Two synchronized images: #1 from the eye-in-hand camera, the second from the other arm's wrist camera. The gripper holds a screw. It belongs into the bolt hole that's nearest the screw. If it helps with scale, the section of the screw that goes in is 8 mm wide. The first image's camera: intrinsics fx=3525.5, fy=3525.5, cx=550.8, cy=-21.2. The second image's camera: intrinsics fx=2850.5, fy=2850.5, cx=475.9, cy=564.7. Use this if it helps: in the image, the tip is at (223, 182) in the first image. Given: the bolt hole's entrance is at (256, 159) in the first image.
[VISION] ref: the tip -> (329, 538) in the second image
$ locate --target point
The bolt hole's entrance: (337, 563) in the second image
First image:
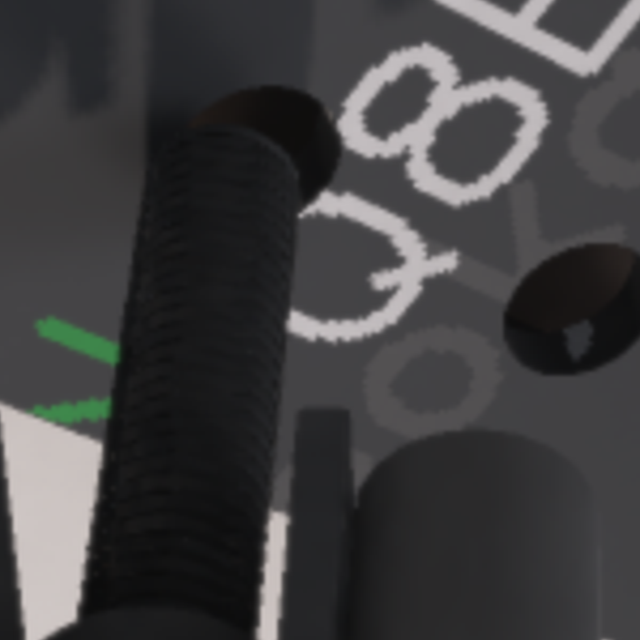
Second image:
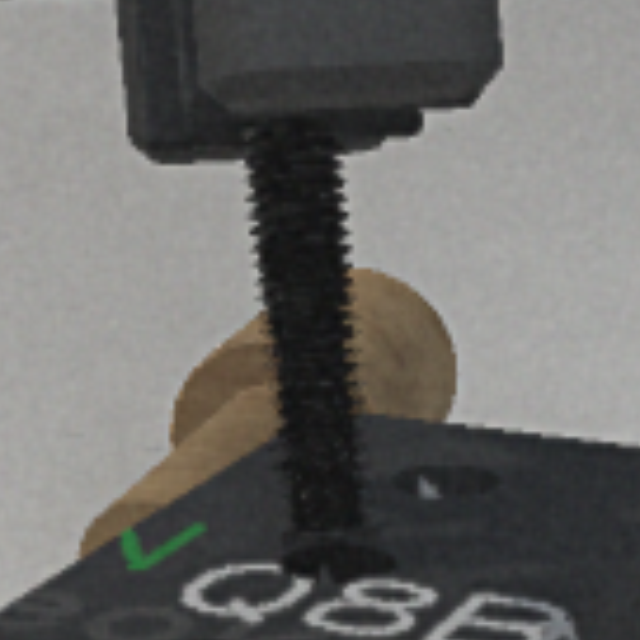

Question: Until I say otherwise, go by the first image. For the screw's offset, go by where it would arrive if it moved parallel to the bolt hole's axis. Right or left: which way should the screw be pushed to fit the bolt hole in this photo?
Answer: It should be pushed to the right.
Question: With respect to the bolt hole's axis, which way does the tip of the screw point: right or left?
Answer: Right
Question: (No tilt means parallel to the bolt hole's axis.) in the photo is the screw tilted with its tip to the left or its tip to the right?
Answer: right
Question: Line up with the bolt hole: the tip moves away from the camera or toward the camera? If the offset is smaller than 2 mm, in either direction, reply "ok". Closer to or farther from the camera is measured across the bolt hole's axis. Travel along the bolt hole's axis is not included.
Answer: ok
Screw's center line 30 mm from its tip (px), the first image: (170, 603)
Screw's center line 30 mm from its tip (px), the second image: (292, 146)
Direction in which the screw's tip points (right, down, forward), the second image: [0.09, 1.00, 0.02]
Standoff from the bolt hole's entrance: 1.3 mm
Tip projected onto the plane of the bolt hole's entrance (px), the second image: (330, 555)
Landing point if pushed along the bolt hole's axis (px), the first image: (217, 167)
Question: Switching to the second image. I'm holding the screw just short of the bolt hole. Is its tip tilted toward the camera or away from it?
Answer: Toward the camera.
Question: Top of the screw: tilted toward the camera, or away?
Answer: Away
